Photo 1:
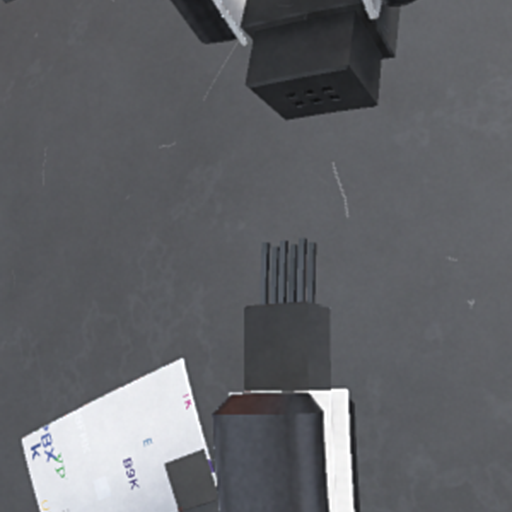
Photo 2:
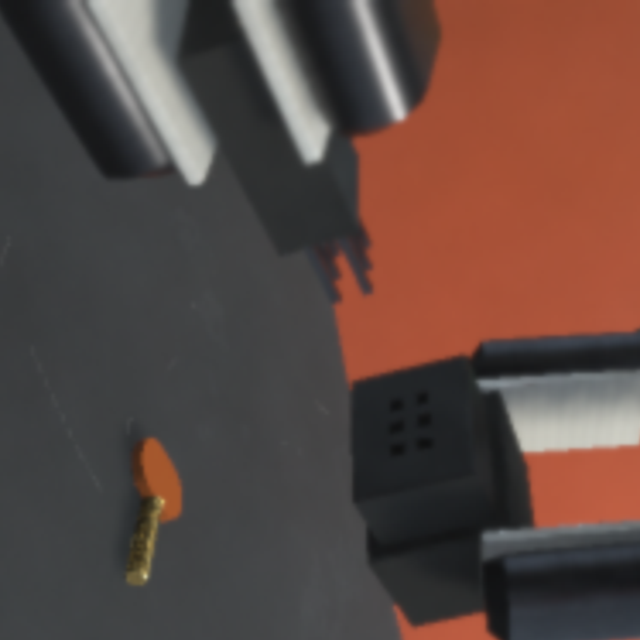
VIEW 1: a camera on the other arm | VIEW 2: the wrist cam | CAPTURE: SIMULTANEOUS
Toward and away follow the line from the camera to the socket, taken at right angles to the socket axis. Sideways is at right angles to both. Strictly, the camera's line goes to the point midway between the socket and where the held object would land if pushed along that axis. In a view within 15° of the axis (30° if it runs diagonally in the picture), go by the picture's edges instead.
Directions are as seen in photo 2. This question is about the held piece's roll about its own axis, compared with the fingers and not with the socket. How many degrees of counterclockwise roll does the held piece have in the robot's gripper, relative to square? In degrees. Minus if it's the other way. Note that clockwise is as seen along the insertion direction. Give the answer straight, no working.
+11

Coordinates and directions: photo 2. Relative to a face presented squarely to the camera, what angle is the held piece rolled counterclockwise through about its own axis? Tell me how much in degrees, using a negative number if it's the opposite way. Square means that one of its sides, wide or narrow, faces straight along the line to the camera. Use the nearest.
-17

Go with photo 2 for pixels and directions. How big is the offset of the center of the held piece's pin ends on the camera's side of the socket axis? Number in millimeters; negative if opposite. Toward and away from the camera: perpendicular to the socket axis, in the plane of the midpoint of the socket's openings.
-1

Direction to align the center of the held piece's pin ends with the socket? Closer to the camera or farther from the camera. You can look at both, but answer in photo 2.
Closer

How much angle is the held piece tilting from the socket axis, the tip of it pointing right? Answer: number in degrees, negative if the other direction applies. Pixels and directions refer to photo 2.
0

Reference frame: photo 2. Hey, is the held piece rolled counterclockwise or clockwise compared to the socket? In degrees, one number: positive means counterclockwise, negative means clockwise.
+1
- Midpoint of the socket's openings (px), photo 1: (312, 96)
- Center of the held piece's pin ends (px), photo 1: (289, 243)
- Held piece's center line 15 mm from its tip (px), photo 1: (287, 369)
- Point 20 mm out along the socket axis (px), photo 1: (301, 246)
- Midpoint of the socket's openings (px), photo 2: (409, 423)
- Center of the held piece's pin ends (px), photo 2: (352, 272)
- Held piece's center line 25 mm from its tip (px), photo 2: (237, 28)
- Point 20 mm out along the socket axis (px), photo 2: (340, 282)
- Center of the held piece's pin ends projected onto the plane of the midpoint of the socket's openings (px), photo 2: (417, 410)
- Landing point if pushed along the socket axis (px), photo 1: (301, 95)
